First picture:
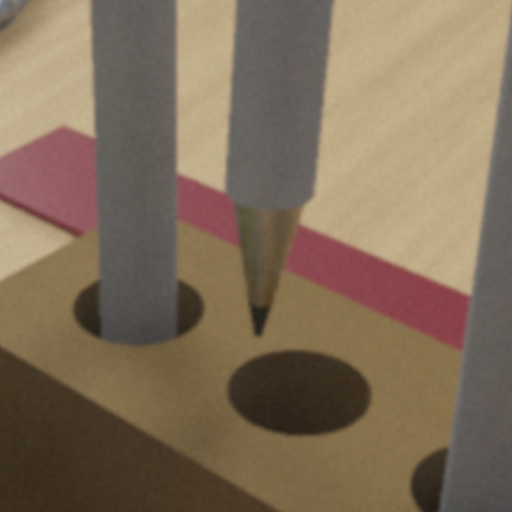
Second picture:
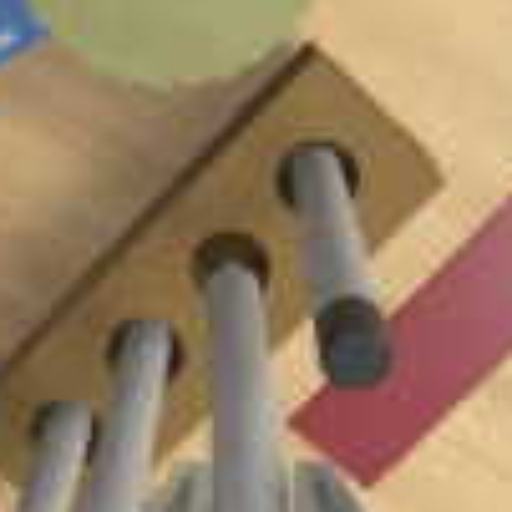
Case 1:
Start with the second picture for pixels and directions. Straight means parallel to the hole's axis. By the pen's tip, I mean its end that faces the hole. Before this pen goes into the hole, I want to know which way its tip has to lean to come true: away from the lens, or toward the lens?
Away from the lens
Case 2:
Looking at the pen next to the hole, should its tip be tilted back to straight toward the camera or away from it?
Its tip should be tilted back away from the camera.
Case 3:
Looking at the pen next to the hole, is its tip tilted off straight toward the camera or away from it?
Its tip is tilted off toward the camera.
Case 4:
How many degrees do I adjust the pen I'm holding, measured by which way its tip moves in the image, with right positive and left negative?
3°
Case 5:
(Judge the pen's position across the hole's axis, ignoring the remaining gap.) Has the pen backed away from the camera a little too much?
No
